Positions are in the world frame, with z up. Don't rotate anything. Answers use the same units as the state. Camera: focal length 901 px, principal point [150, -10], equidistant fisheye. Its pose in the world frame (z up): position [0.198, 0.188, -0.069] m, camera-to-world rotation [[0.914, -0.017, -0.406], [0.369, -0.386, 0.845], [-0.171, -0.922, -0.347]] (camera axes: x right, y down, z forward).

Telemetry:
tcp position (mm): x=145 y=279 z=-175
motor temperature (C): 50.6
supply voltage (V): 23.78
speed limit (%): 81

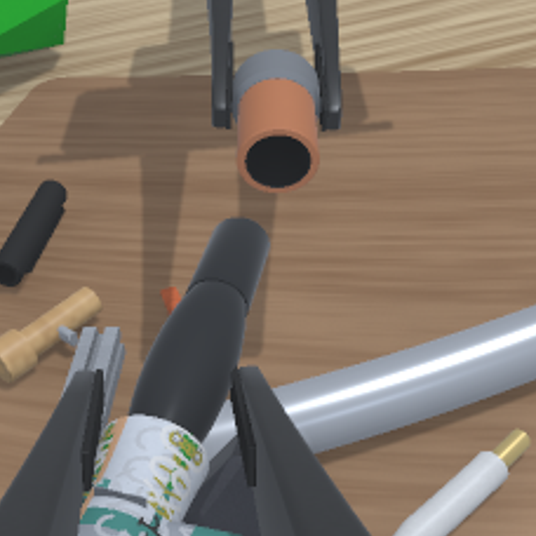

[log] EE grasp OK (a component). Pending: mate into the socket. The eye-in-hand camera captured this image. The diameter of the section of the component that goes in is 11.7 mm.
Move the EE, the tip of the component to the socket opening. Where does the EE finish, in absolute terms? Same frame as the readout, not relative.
x=148 y=298 z=-168
